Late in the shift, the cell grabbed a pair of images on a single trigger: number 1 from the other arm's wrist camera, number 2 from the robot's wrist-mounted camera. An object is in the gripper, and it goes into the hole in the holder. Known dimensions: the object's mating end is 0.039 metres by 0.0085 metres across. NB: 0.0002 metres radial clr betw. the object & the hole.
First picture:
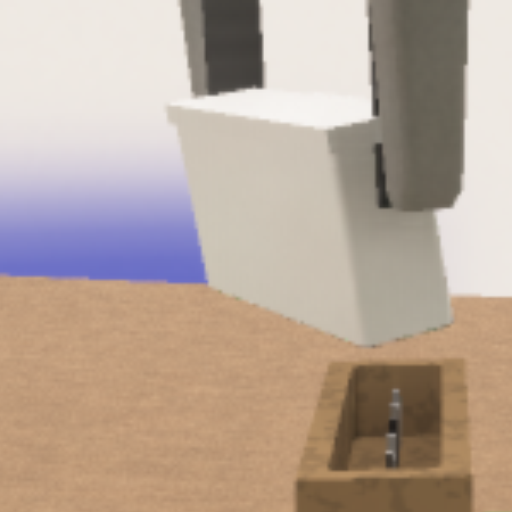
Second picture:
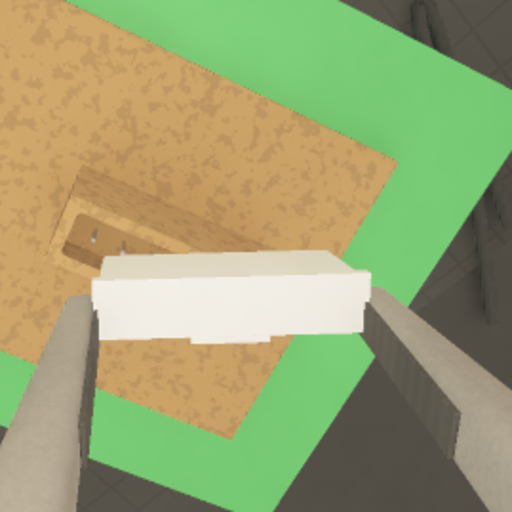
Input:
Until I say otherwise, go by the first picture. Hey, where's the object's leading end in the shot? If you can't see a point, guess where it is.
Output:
(322, 305)
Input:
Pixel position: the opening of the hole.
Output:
(391, 411)
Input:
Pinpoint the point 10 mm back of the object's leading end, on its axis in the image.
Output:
(302, 199)
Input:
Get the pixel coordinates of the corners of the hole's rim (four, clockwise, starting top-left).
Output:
(352, 365), (442, 364), (441, 468), (327, 471)
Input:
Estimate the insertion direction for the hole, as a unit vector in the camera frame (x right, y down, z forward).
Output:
[-0.01, 0.98, 0.18]
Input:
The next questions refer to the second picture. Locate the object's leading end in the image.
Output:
(216, 276)
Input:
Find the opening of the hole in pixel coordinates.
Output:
(166, 274)
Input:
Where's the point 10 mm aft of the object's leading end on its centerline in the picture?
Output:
(223, 291)
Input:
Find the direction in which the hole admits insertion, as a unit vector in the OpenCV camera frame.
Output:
[0.00, -0.37, 0.93]
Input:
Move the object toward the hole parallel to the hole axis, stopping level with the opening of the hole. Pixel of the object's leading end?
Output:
(211, 258)
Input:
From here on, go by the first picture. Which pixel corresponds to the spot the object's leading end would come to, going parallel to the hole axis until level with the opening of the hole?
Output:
(324, 397)
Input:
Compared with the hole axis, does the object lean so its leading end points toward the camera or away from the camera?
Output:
away
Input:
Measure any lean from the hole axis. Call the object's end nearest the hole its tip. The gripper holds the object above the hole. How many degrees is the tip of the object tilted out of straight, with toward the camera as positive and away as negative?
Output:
-3°
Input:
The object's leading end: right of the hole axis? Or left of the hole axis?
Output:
left
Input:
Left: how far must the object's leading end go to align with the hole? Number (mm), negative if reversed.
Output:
-6.0
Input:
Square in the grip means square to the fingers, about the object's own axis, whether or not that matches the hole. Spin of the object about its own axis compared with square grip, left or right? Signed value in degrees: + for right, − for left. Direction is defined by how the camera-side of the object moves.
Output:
0
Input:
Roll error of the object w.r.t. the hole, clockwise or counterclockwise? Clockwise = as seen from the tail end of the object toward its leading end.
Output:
counterclockwise
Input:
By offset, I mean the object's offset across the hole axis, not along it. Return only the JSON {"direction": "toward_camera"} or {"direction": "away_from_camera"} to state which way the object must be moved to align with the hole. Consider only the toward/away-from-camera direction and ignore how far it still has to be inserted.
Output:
{"direction": "toward_camera"}
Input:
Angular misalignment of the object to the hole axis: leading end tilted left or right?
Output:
right
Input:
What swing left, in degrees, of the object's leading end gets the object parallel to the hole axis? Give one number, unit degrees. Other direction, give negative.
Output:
+8
